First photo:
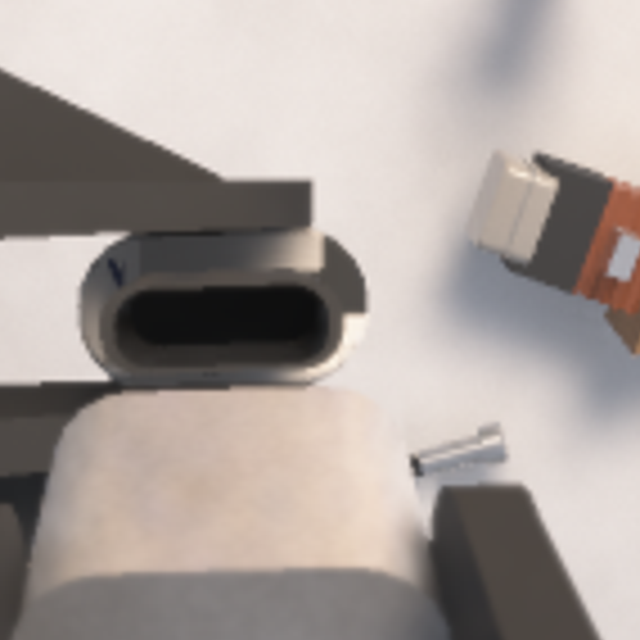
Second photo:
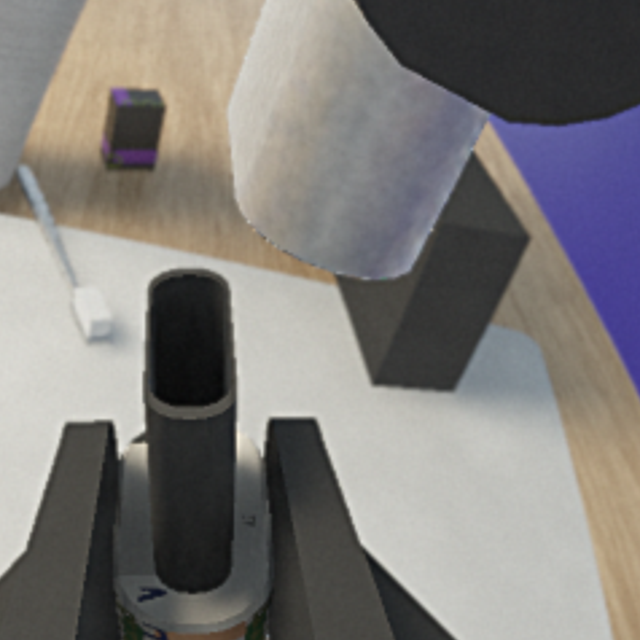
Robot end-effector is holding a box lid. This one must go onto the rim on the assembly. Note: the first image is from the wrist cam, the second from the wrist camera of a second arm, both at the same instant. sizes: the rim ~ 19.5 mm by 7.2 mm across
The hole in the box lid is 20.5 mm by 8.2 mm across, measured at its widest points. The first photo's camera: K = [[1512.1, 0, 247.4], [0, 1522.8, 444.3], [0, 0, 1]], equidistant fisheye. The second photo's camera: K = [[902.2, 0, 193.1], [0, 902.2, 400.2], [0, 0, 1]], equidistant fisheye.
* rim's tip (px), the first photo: (221, 326)
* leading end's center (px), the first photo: (230, 470)
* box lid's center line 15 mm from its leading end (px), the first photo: (230, 580)
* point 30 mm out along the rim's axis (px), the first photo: (219, 364)
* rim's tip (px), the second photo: (189, 335)
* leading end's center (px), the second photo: (314, 176)
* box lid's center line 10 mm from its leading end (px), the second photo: (365, 54)
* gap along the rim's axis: 14.1 mm
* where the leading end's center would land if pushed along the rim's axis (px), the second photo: (302, 330)
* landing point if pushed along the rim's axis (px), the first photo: (230, 440)

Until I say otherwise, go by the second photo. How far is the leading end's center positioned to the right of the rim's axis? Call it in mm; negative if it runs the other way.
9.1

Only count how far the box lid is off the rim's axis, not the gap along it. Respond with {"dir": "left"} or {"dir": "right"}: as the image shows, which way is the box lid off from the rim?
{"dir": "right"}

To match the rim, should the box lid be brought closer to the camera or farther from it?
Closer

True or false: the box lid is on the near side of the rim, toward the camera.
False

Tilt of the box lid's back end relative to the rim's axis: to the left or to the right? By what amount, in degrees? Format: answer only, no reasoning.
17° right

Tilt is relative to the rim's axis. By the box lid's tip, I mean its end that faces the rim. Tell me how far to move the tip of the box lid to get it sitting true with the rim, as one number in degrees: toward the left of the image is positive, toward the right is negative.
-17°

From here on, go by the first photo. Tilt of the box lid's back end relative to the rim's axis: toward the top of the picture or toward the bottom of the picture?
down

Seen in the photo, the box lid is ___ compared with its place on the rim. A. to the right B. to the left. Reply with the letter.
A

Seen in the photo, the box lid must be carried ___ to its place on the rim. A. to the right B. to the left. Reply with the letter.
B
